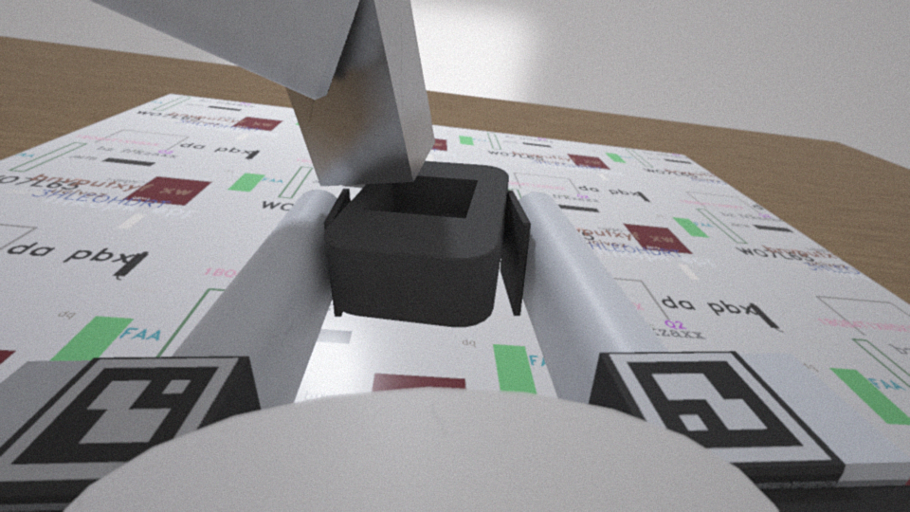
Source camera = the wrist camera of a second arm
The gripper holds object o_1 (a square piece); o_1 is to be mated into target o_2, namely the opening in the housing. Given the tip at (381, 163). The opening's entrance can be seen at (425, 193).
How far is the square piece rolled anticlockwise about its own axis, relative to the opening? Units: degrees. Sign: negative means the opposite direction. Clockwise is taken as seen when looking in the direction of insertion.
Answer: -1
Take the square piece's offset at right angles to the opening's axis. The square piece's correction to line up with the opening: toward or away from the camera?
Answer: Toward
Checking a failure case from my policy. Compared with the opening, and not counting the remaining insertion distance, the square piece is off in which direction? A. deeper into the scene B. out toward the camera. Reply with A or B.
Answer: A
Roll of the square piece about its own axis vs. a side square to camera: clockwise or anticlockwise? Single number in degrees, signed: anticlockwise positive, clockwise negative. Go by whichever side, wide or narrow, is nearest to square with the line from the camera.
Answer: -24
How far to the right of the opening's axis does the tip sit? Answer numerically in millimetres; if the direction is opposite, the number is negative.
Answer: -10.1
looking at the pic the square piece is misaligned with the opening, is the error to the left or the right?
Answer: to the left
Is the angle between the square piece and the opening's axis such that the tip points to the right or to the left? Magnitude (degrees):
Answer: 10 deg right
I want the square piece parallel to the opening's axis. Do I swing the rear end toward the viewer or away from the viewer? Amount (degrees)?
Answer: 3 deg away
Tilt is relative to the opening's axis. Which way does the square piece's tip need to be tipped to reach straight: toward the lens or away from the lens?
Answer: Toward the lens, by 3°.
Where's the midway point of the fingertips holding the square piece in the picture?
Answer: (353, 20)
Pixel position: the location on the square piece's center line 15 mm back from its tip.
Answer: (365, 100)
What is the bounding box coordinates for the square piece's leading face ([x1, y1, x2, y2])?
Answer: [320, 142, 435, 186]
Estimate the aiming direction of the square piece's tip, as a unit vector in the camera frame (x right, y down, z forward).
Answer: [0.14, 0.81, 0.57]
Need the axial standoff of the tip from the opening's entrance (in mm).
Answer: 5.1
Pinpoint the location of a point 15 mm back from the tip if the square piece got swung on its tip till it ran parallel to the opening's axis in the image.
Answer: (376, 98)
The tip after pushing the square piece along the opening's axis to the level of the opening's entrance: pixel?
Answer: (382, 182)
